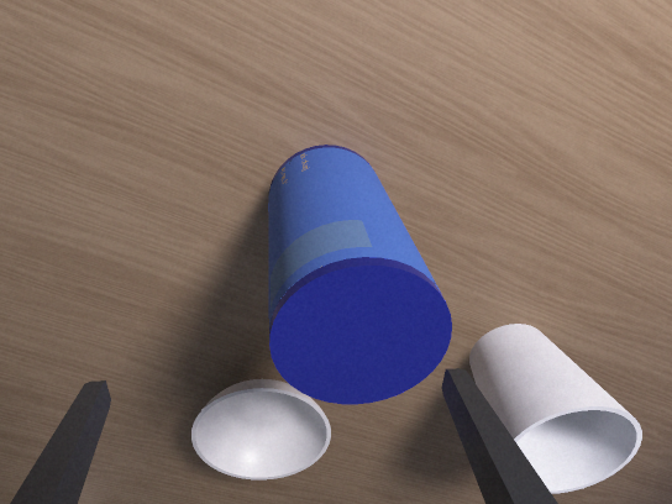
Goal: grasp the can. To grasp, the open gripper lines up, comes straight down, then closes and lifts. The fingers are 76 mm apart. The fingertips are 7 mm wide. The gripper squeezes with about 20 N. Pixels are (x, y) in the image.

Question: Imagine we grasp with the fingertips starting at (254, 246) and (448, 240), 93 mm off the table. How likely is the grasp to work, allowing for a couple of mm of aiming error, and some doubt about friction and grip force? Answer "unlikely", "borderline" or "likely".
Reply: borderline
